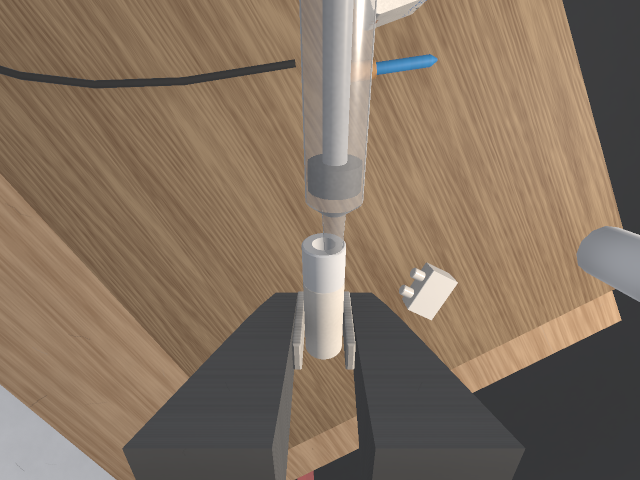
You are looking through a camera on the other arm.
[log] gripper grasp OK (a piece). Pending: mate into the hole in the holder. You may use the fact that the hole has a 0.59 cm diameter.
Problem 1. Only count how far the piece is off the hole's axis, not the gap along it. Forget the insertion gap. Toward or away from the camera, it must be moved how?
Away from the camera
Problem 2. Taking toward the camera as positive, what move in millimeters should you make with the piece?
-2.9 mm
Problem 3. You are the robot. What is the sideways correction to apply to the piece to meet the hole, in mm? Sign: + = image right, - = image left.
-2.3 mm
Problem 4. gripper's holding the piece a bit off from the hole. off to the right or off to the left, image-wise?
to the right
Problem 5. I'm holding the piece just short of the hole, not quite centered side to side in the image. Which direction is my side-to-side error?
Rightward.
